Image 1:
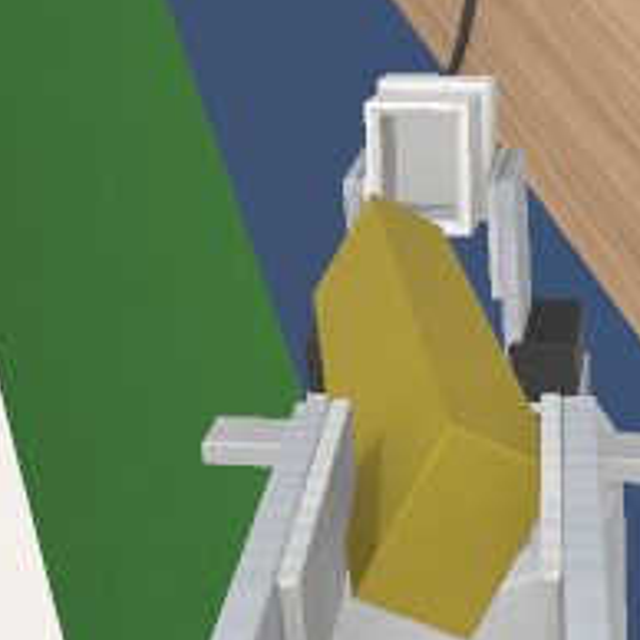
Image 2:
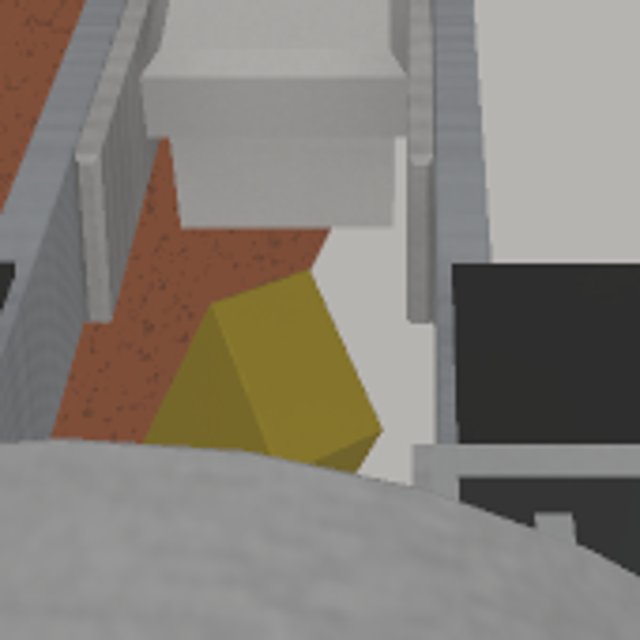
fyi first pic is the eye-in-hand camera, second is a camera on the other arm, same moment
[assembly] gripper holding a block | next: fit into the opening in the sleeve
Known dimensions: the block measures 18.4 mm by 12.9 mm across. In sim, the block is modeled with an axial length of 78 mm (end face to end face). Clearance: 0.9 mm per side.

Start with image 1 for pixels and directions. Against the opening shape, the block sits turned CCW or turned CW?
CW

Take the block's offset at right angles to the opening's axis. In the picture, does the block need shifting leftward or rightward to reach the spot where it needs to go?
It needs shifting leftward.

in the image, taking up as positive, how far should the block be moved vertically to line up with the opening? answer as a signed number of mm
+6.5 mm

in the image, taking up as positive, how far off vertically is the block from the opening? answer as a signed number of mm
-6.5 mm

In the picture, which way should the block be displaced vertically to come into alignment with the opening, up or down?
Up

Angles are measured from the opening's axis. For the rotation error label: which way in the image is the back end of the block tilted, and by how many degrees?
Right, 21°

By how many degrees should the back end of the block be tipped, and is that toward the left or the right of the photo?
21°, toward the left.

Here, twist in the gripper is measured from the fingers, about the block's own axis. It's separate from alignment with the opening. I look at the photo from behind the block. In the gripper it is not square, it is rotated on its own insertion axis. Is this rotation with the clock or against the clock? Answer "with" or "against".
with

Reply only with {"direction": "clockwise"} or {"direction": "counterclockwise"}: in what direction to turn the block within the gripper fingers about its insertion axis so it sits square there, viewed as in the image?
{"direction": "counterclockwise"}

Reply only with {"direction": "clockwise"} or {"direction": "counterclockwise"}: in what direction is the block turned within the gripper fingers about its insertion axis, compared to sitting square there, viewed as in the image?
{"direction": "clockwise"}
